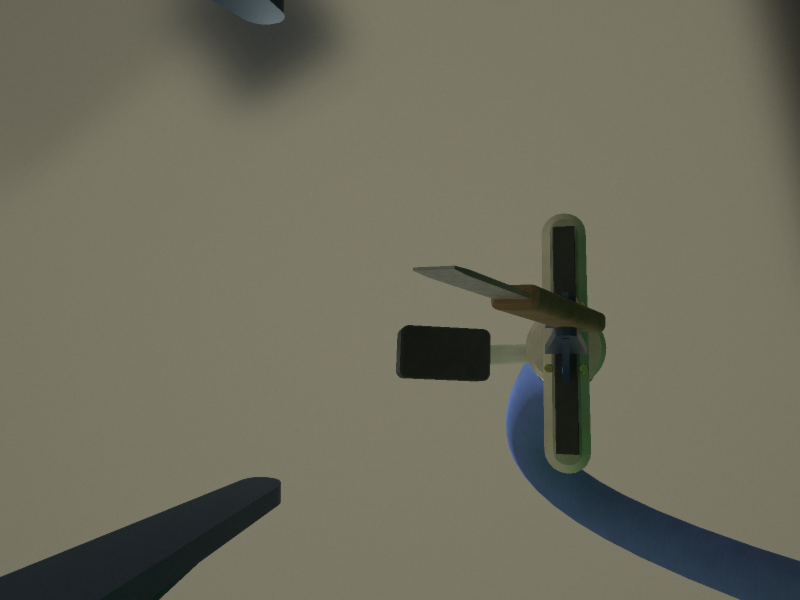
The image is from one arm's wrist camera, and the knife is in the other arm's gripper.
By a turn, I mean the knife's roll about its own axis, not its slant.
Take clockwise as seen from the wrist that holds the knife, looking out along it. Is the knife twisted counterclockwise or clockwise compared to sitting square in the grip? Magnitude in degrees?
counterclockwise, 4 degrees
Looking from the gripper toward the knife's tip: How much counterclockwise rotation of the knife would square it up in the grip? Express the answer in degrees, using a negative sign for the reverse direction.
-4
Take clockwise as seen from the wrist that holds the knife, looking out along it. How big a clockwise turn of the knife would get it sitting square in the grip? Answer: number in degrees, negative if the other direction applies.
4
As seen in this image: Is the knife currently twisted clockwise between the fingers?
yes
